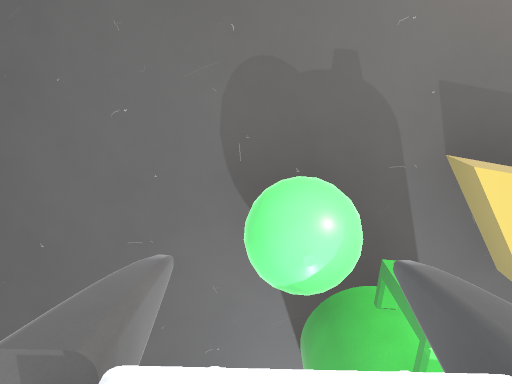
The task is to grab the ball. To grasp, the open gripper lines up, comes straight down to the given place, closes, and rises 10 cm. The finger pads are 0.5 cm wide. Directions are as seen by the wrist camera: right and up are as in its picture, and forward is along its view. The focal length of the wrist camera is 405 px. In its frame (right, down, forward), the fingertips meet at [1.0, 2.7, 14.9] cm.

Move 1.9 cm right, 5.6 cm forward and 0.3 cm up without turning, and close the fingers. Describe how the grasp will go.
It's held firmly, and lifts cleanly.

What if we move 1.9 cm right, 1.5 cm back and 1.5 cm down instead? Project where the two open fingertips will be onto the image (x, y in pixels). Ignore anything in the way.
[220, 314] and [465, 319]

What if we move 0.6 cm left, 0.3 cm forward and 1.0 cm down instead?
[159, 285] and [374, 290]

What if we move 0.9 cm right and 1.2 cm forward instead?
[201, 256] and [404, 260]
